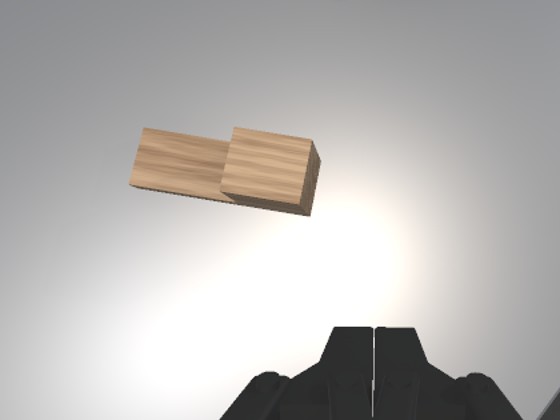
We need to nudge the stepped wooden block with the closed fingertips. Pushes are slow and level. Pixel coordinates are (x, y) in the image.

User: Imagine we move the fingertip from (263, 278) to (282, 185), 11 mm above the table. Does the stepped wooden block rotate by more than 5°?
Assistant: Yes.
